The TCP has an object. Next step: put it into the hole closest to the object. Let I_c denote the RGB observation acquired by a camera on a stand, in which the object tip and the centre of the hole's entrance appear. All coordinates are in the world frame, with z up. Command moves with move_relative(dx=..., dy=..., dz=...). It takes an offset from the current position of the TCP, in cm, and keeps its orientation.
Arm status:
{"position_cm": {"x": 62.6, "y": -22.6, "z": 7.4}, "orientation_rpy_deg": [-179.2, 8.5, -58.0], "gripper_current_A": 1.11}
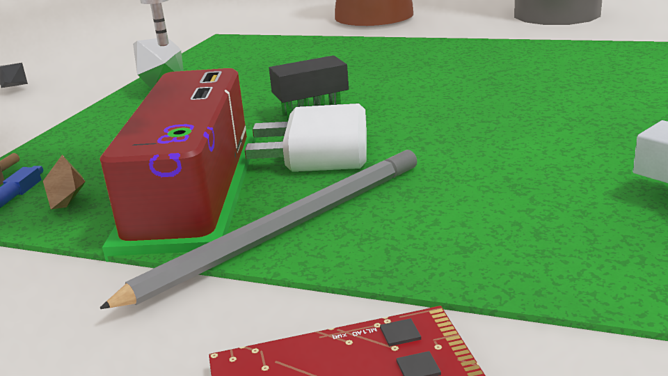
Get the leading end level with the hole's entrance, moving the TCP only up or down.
move_relative(dx=0.0, dy=0.0, dz=-3.0)
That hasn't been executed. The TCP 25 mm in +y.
move_relative(dx=0.0, dy=2.5, dz=0.0)
